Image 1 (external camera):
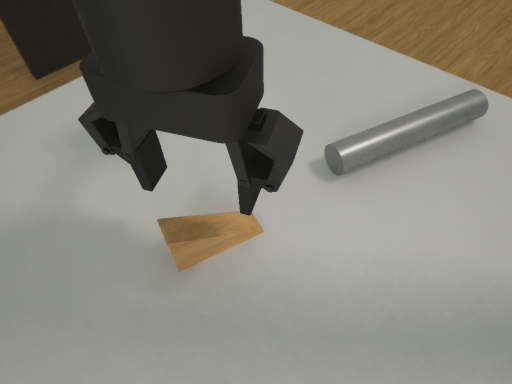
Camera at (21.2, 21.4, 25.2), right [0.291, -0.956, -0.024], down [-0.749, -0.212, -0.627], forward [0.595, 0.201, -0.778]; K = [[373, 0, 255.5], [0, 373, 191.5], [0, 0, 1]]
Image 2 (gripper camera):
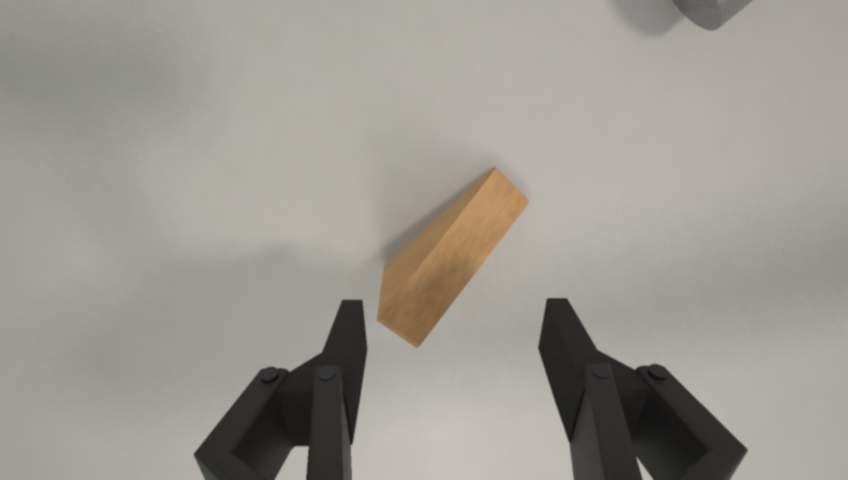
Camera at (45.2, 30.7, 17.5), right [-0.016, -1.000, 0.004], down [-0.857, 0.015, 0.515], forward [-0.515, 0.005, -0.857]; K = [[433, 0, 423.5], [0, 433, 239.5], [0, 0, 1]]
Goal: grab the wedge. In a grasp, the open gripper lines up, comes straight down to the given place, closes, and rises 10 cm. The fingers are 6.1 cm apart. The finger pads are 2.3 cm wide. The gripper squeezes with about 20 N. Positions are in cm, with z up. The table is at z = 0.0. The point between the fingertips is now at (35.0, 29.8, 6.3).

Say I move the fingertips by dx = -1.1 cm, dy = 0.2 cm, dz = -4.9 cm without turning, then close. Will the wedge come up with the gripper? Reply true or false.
true
